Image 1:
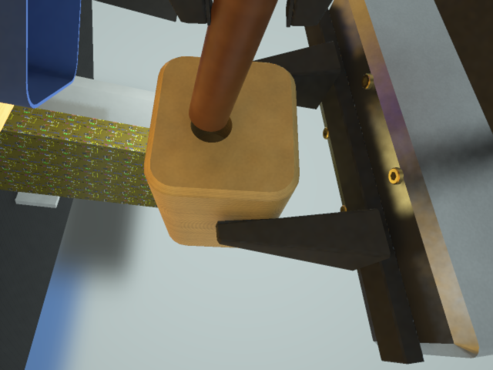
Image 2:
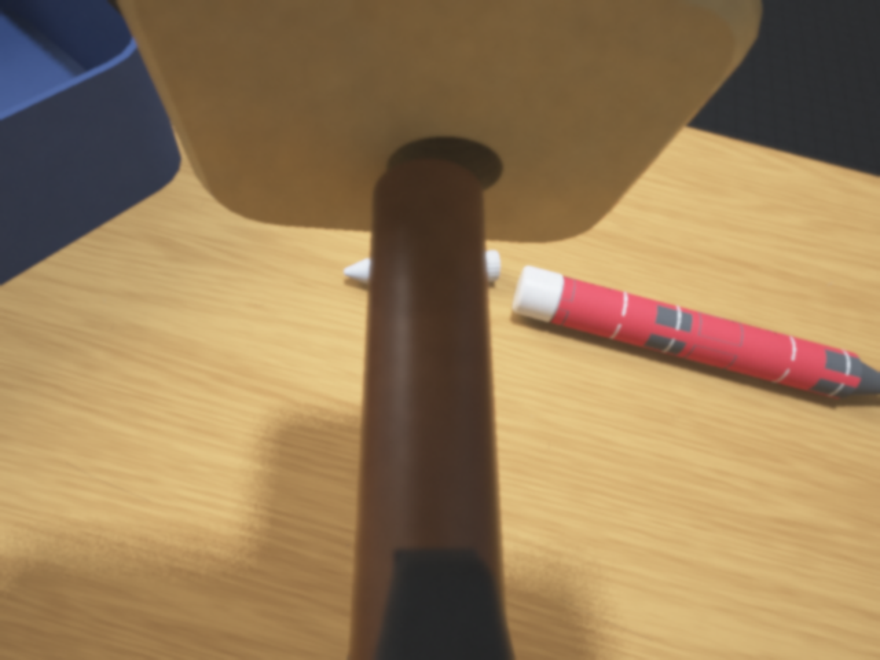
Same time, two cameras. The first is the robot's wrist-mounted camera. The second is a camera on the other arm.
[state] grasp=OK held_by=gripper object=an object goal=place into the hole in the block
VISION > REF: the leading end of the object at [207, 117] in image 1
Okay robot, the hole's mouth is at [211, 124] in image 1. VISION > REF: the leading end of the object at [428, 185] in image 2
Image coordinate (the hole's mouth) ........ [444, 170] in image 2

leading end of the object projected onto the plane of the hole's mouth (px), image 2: [428, 175]
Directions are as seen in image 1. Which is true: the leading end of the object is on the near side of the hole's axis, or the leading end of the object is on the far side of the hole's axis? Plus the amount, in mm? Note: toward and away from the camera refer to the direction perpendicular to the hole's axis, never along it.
far side, 1.5 mm
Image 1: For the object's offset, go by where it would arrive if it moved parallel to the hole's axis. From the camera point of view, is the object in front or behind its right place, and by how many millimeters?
Behind, 1.5 mm
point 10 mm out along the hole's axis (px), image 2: [443, 265]
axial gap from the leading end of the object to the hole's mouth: 1.2 mm
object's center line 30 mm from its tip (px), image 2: [428, 495]
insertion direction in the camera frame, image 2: [0.01, -0.96, 0.29]
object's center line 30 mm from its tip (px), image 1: [235, 30]
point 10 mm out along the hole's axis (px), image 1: [211, 101]
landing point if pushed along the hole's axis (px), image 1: [207, 119]
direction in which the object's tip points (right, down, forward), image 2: [-0.01, -0.89, 0.46]
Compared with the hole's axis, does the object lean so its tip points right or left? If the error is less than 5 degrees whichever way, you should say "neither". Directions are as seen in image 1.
left
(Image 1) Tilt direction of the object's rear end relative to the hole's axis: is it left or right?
right
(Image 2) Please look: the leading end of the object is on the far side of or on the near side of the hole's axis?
far side
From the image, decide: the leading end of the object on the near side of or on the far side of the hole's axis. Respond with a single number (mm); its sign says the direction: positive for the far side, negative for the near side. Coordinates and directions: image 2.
0.9
